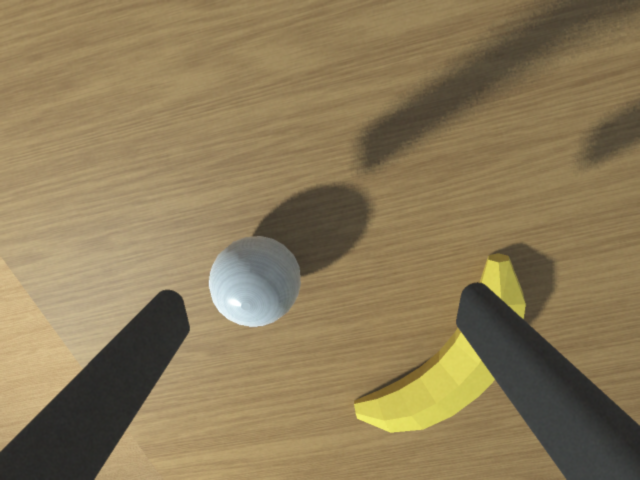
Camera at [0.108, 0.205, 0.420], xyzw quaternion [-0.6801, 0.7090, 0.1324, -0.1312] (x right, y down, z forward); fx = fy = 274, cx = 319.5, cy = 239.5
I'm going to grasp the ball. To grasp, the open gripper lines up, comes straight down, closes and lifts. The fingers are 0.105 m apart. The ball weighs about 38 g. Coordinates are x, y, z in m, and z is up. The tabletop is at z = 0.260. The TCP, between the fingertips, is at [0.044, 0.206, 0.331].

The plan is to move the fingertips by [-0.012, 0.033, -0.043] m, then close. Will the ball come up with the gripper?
Yes.

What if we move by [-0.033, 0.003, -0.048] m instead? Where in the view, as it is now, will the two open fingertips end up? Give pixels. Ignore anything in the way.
[229, 309] and [405, 305]

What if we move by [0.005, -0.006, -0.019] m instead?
[218, 277] and [452, 272]
